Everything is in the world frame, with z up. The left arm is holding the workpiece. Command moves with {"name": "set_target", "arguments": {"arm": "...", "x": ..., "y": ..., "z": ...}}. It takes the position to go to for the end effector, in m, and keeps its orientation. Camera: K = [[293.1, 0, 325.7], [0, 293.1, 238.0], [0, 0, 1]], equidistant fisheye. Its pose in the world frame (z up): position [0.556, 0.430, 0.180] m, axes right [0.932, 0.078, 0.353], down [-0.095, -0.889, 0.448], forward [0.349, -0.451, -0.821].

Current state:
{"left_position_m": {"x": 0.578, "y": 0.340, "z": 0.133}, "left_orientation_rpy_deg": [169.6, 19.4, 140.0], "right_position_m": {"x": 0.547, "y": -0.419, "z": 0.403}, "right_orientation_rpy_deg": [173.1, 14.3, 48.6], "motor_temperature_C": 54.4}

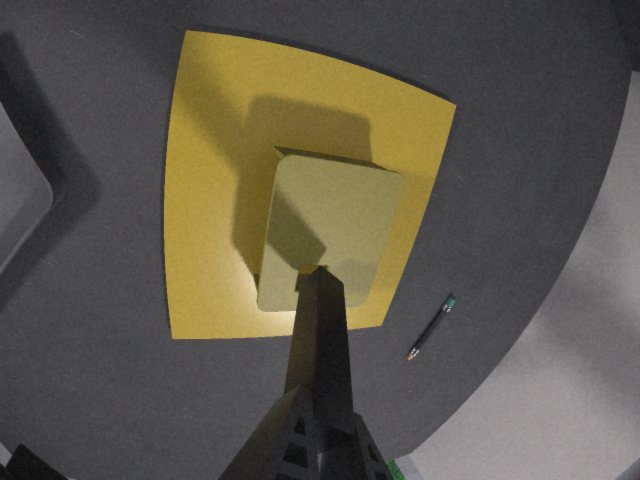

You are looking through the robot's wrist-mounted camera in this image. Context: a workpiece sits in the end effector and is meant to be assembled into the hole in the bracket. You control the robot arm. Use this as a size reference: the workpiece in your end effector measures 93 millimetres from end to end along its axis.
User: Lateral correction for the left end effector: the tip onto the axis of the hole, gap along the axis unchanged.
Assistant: {"name": "set_target", "arguments": {"arm": "left", "x": 0.577, "y": 0.335, "z": 0.133}}
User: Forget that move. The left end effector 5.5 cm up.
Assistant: {"name": "set_target", "arguments": {"arm": "left", "x": 0.578, "y": 0.340, "z": 0.188}}
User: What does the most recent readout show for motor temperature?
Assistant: 54.4 C
